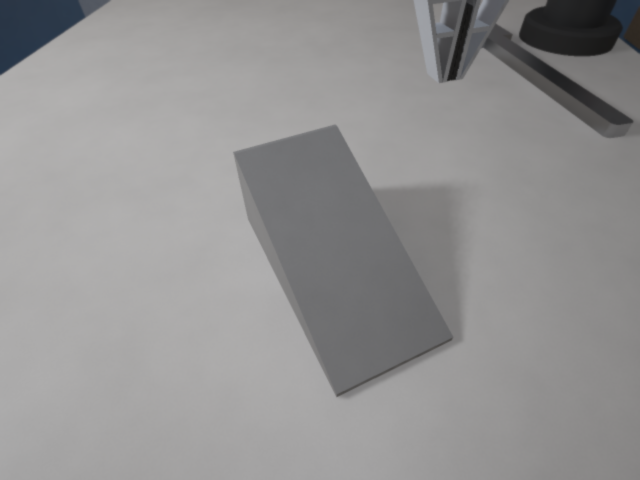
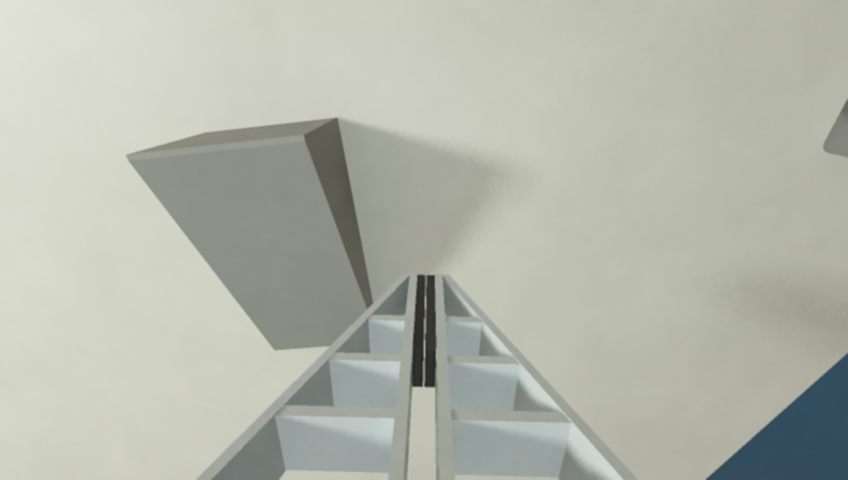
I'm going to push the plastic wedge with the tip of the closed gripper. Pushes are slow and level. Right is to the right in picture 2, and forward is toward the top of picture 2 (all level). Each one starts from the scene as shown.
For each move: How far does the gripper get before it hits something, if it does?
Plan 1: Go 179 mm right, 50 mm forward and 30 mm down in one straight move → All the way
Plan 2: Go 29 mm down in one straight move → All the way
